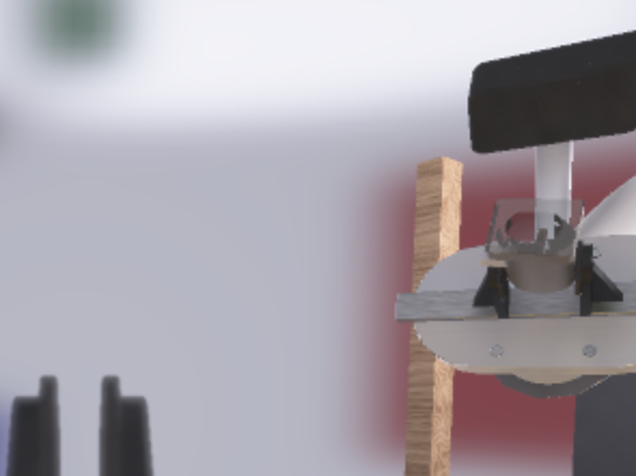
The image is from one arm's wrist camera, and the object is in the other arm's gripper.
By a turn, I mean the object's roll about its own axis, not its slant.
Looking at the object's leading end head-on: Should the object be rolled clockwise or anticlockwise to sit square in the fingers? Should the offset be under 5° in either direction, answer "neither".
Anticlockwise
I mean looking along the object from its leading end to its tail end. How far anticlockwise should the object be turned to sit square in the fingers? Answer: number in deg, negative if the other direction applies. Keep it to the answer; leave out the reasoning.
8.5
